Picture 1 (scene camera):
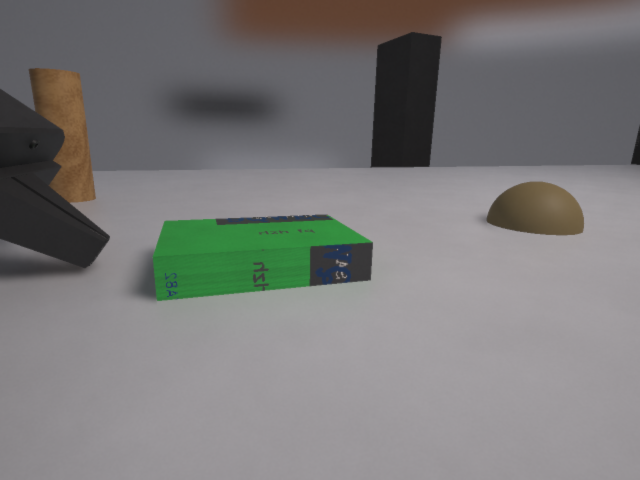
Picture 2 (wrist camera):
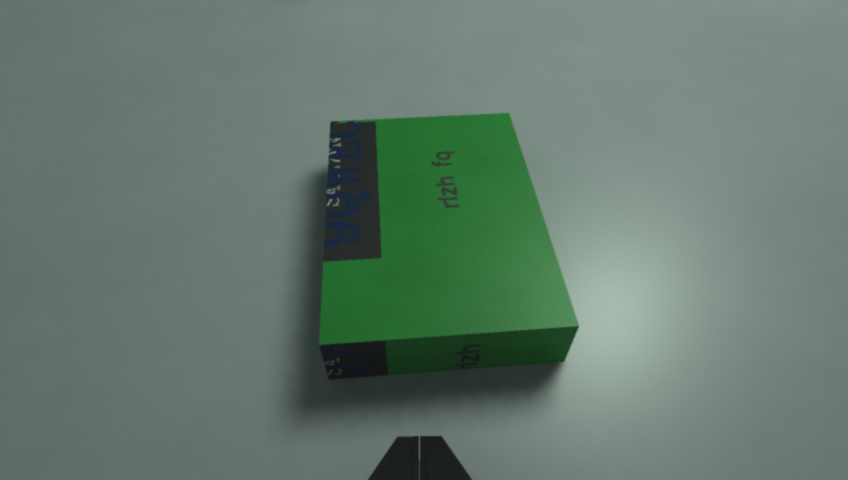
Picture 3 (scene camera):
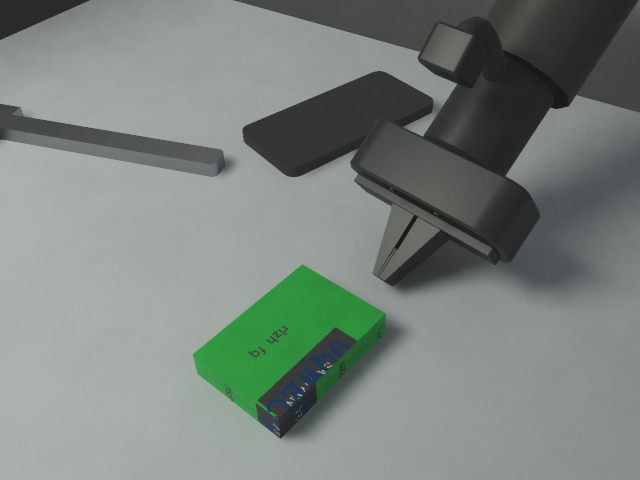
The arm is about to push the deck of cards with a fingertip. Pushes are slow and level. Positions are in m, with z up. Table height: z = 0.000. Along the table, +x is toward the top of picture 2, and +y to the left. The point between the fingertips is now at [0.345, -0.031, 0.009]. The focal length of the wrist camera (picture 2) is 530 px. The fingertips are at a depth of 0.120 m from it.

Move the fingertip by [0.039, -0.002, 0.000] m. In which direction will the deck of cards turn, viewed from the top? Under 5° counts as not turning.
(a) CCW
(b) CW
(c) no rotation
c

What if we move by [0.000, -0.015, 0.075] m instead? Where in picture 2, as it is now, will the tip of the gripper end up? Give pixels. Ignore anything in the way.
[540, 248]

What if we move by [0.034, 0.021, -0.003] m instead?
[345, 338]
